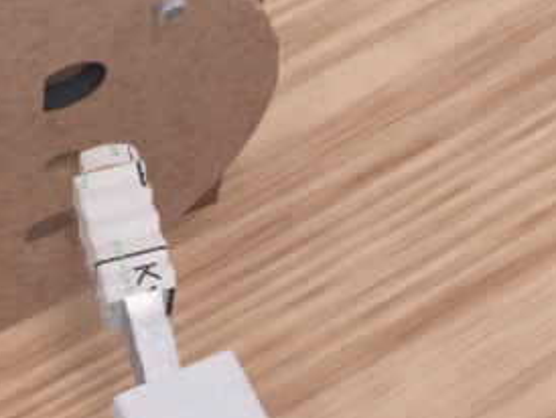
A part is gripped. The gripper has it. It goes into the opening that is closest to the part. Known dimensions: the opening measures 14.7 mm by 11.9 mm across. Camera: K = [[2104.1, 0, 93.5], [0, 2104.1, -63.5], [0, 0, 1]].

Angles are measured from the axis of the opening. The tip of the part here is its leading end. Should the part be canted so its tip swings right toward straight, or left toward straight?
Left

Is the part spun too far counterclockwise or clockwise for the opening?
Counterclockwise

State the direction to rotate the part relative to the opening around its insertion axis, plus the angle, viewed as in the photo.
clockwise, 5°

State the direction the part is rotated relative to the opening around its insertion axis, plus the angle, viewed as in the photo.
counterclockwise, 5°

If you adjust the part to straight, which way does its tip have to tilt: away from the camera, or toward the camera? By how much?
Away from the camera, 5 degrees

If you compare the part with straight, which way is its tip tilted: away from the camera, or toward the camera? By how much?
Toward the camera, 5 degrees

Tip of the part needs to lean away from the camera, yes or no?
Yes

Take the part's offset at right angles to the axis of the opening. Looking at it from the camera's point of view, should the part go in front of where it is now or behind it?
front

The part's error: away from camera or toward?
Away from the camera.

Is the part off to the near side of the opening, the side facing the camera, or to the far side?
far
